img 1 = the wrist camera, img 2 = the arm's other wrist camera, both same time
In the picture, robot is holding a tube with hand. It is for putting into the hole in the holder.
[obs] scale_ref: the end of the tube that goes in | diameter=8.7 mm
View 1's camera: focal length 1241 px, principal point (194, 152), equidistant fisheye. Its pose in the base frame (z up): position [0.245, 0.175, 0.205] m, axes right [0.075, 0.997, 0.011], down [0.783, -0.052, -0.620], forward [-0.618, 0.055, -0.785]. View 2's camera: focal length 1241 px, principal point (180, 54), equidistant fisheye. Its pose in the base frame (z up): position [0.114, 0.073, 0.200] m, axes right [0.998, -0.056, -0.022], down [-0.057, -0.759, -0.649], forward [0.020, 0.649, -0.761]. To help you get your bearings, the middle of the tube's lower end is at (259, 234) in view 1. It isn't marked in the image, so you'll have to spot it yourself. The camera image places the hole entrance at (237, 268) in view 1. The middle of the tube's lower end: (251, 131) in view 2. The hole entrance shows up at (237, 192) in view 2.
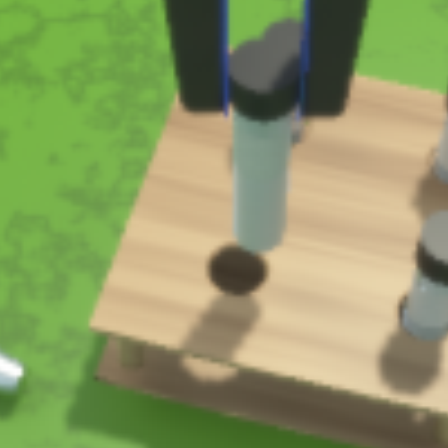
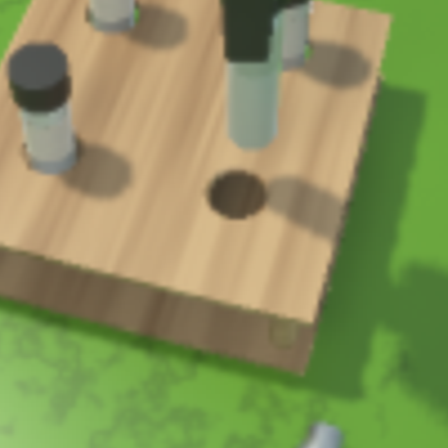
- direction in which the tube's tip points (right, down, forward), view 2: [0.02, 0.62, 0.78]
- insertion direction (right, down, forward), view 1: [-0.01, 0.62, 0.78]
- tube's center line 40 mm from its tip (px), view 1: (264, 73)
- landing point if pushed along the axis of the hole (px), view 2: (249, 178)
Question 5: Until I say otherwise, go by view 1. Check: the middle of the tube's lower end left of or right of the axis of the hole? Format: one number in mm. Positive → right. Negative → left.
3.2
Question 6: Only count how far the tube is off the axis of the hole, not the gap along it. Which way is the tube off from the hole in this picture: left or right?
right
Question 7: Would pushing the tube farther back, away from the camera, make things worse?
No
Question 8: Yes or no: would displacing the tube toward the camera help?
No
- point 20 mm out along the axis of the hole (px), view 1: (242, 201)
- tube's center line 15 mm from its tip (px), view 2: (253, 77)
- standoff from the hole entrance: 13.8 mm
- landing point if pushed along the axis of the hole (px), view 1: (255, 278)
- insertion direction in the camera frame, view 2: [0.02, 0.65, 0.76]
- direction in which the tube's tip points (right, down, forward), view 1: [0.02, 0.62, 0.78]
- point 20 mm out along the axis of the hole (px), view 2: (239, 123)
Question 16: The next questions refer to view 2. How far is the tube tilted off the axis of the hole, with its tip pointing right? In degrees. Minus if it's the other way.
0
